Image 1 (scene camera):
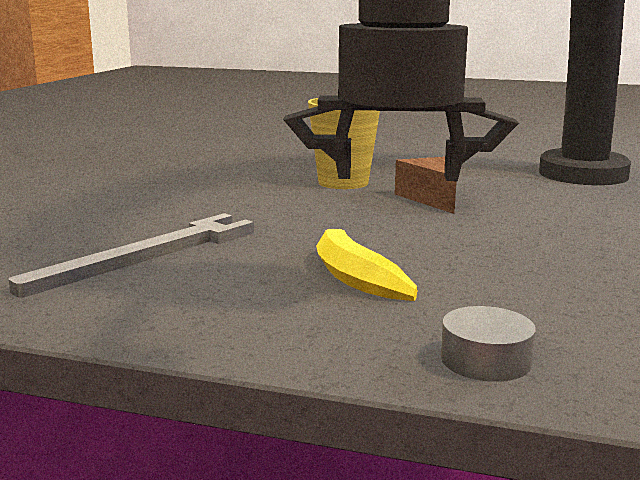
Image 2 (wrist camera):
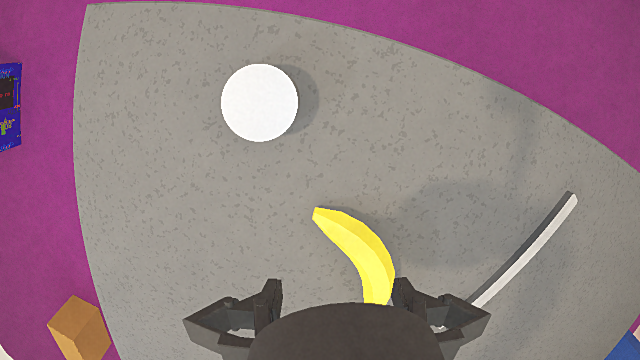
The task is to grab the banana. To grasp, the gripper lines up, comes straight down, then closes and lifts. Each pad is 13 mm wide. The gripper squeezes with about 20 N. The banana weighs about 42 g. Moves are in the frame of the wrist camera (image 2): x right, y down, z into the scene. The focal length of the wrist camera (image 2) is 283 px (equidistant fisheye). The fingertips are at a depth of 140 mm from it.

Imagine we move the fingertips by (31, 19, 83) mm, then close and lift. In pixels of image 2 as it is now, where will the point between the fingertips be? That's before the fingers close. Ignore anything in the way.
(368, 272)

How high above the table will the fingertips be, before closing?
6 mm

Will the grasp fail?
No
